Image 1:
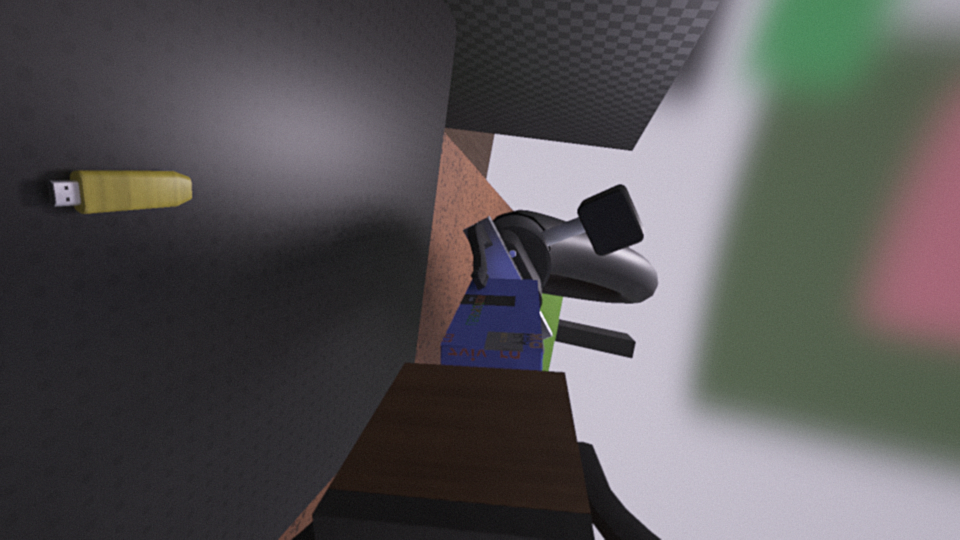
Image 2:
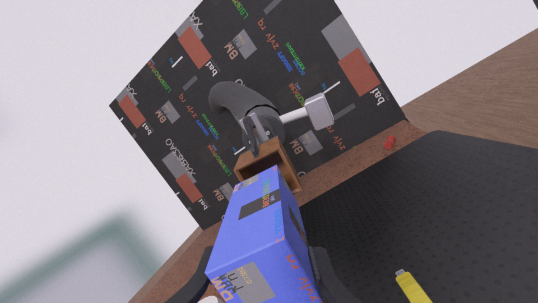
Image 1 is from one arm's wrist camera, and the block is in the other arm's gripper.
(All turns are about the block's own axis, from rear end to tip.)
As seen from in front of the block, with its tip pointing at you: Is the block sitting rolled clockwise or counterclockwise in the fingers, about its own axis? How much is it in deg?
29 deg clockwise

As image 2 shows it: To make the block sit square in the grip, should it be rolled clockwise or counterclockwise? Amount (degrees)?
29 deg clockwise

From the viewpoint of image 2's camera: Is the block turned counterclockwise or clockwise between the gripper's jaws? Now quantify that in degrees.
29 deg counterclockwise
